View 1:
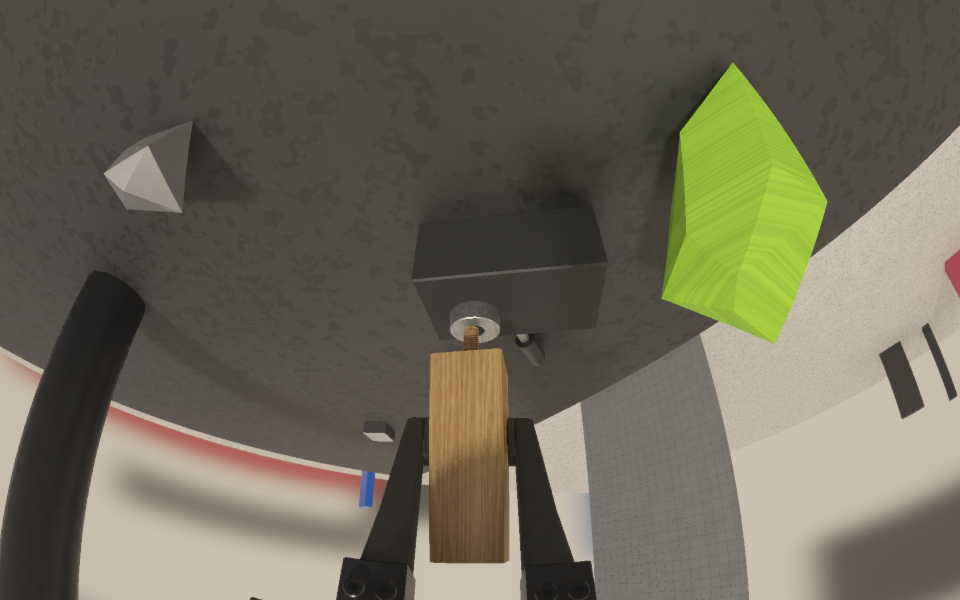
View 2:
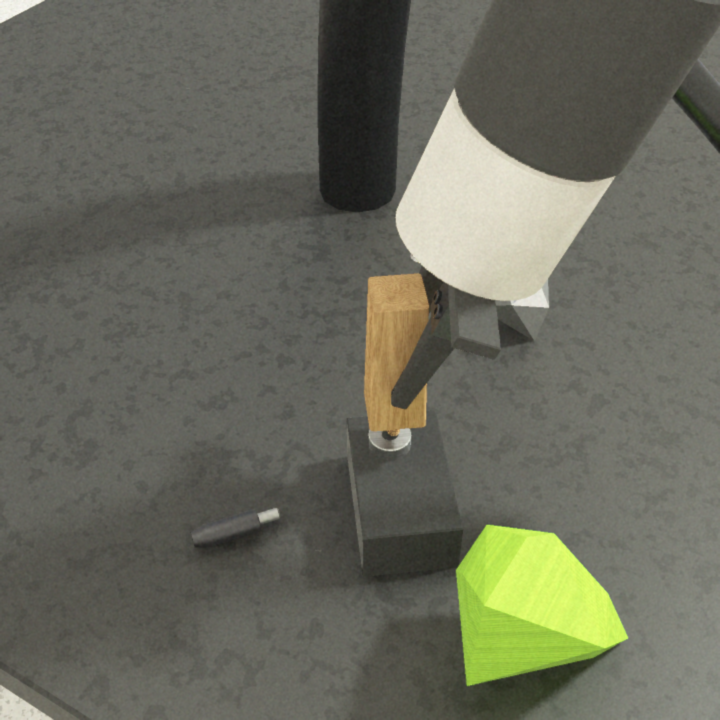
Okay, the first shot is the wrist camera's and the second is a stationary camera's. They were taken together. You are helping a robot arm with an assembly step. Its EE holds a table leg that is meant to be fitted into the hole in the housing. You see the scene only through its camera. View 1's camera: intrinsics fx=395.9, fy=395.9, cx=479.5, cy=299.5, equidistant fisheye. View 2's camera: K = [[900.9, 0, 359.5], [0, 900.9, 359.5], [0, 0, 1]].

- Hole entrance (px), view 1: (474, 331)
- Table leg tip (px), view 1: (471, 329)
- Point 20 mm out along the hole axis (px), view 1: (474, 377)
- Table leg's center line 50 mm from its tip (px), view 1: (471, 456)
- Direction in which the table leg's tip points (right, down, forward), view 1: [-0.01, -0.81, 0.58]
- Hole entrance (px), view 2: (389, 433)
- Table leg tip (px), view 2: (393, 431)
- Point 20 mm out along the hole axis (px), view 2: (390, 404)
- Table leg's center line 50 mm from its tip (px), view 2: (396, 356)
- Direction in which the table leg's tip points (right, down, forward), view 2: [0.01, 0.70, 0.71]
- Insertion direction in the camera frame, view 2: [0.01, 0.71, 0.70]
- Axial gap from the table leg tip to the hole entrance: 0.2 mm
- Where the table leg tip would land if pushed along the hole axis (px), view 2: (393, 431)
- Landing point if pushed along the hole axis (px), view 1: (471, 329)
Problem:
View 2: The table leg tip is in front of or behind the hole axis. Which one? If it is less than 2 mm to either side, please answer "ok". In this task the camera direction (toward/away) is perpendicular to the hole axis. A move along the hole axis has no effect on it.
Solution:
ok
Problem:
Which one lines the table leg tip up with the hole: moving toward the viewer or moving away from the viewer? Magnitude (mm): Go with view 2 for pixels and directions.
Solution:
Toward, 1.5 mm
